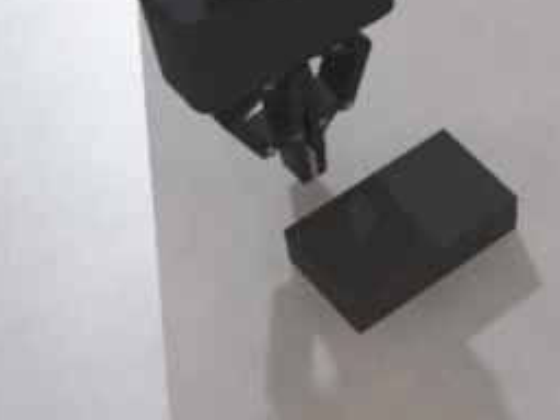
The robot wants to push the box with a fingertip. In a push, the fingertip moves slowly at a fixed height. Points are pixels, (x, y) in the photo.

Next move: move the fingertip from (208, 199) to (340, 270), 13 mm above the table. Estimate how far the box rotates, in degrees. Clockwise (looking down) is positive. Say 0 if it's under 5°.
-30
